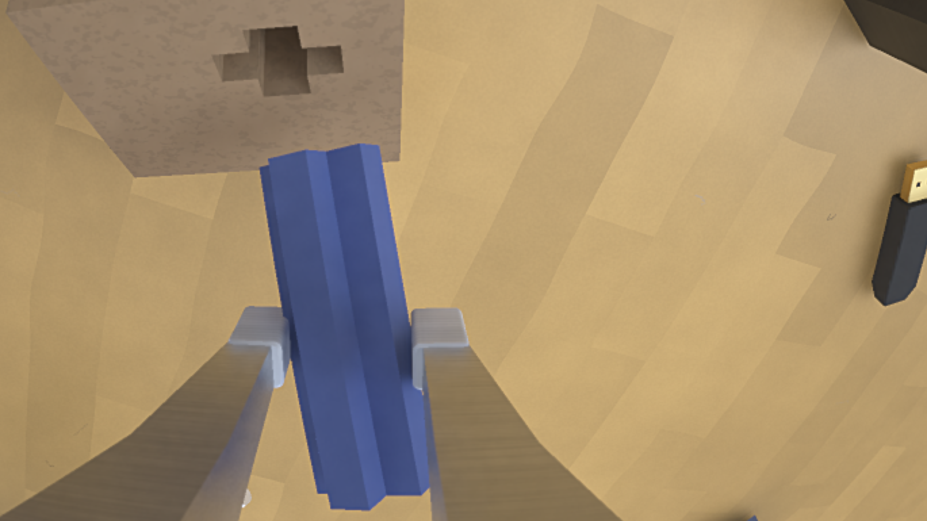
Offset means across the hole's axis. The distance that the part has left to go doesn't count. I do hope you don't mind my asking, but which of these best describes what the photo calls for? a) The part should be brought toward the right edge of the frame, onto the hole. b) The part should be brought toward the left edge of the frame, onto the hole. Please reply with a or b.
b
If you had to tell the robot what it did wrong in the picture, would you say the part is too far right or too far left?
I'd say it's too far right.
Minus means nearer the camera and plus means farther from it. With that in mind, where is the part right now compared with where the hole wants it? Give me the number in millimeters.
+8.8 mm
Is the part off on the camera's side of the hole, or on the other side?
the other side
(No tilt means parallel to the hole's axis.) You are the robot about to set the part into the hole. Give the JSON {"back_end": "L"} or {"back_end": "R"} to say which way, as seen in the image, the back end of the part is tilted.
{"back_end": "R"}
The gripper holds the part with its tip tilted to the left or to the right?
The tip is tilted to the left.
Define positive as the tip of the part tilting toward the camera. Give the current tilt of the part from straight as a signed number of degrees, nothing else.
17
